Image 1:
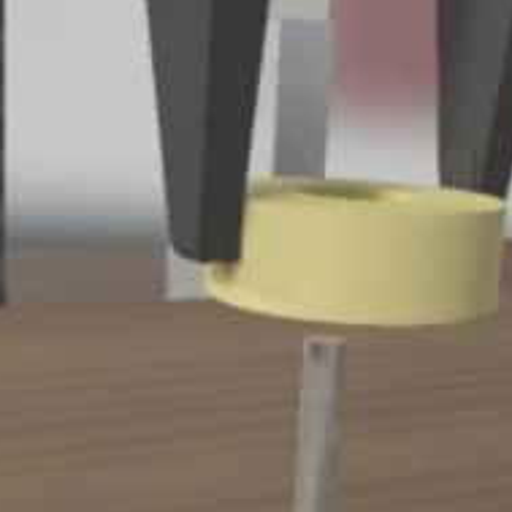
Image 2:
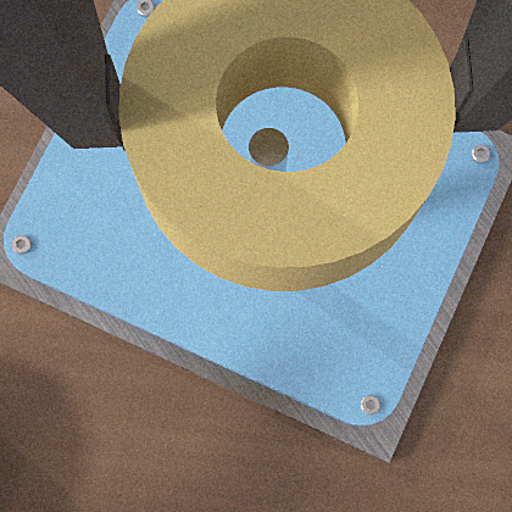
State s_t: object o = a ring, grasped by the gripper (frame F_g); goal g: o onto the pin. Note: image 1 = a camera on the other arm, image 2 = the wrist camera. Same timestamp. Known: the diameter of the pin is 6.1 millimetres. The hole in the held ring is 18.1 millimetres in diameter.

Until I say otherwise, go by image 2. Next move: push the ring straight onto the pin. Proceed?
Yes. It's lined up and straight, so guide it straight on.

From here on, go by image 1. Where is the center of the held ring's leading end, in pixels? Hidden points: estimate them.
[349, 294]

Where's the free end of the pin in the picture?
[325, 339]

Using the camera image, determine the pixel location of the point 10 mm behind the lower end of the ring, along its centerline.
[354, 226]

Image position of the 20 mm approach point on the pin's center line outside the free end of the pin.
[333, 204]

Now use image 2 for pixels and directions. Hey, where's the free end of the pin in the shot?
[268, 146]

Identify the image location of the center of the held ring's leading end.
[282, 146]

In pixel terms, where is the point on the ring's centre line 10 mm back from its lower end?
[285, 118]

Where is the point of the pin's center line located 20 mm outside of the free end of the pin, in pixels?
[272, 89]

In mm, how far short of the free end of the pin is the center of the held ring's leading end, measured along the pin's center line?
7 mm

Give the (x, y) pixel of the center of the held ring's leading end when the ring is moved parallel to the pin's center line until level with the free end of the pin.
[281, 164]

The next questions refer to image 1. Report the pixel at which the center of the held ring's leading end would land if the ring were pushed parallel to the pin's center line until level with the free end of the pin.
[346, 342]

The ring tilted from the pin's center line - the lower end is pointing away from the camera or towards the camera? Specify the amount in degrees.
0 degrees
